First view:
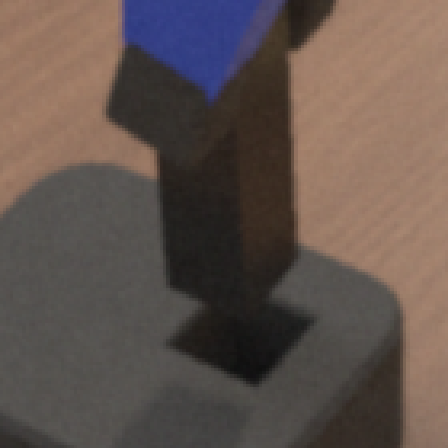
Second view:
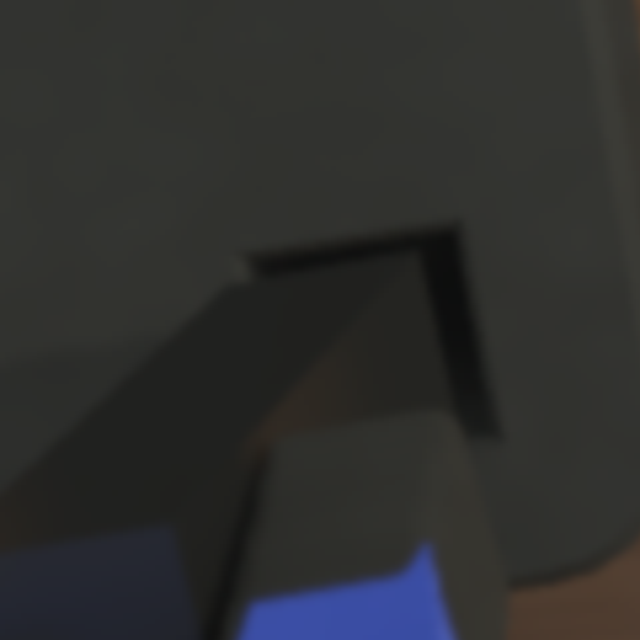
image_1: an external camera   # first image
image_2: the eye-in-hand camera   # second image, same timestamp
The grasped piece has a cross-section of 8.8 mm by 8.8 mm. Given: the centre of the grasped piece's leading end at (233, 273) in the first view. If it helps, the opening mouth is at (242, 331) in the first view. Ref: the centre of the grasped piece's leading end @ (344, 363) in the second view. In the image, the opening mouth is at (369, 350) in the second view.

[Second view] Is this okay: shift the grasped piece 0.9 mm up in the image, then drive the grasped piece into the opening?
No. That move goes the wrong way. Swing the grasped piece's tail end 4° right and 3° up in the image, pivoting on its leading end. Roll it 2° clockwise, as seen from its tail end. Shift the grasped piece 0.9 mm down in the image. Then push it straight in.
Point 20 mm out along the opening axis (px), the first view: (235, 175)
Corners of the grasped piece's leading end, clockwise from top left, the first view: (218, 224), (298, 259), (247, 323), (166, 287)
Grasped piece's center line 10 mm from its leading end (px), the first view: (228, 201)
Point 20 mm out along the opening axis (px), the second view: (299, 444)
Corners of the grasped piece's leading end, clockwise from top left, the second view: (226, 284), (417, 250), (462, 440), (273, 472)
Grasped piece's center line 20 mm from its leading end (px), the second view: (234, 489)
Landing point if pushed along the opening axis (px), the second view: (367, 332)
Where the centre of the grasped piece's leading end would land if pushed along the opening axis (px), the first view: (235, 327)
